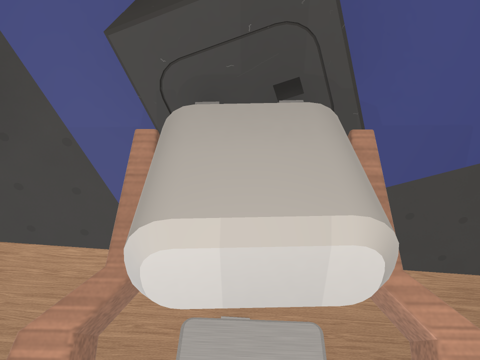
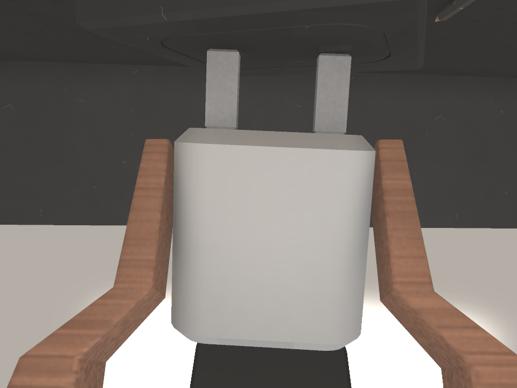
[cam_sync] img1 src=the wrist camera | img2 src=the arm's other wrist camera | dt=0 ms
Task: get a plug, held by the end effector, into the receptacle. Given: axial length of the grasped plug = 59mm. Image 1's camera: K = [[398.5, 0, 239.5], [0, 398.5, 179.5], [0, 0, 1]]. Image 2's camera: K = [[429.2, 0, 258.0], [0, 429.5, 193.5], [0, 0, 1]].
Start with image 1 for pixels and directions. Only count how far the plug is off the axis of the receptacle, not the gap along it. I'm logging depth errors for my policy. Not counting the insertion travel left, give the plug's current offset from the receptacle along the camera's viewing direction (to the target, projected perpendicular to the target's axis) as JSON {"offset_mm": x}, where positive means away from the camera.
{"offset_mm": 1}
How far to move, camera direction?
1 mm toward the camera.
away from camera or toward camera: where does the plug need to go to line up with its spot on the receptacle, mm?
toward camera, 1 mm
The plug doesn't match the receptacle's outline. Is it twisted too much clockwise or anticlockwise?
clockwise
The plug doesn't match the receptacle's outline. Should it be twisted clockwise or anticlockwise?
anticlockwise
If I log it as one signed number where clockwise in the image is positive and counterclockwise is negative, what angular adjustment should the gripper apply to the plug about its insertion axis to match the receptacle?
-19°
